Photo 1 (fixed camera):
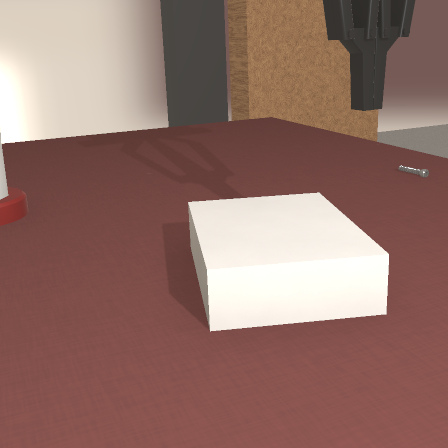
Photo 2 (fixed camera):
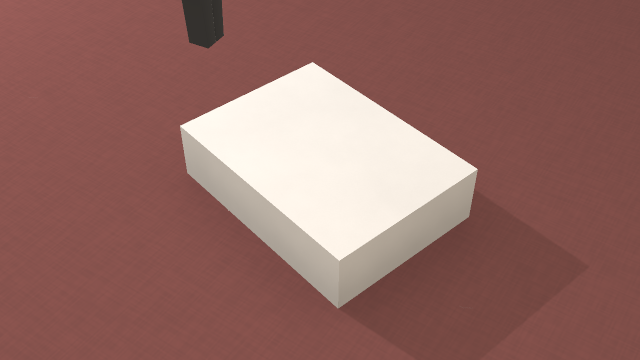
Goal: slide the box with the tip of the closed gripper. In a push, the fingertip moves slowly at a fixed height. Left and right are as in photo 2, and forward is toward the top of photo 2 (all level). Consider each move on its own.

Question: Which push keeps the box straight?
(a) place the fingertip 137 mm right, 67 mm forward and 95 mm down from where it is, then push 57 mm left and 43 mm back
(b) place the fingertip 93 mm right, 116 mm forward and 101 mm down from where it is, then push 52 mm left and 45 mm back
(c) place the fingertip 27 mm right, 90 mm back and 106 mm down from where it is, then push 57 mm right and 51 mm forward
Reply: (a)

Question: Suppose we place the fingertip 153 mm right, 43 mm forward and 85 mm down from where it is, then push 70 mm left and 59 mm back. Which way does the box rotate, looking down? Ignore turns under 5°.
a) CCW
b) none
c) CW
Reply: c

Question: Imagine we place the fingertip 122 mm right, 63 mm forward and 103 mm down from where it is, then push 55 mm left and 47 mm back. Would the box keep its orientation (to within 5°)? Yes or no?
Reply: Yes

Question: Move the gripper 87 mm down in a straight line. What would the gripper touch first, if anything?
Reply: The box

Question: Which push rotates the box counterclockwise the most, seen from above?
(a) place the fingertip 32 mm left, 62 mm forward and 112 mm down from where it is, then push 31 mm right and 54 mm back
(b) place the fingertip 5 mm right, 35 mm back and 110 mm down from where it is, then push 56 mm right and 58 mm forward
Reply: (a)
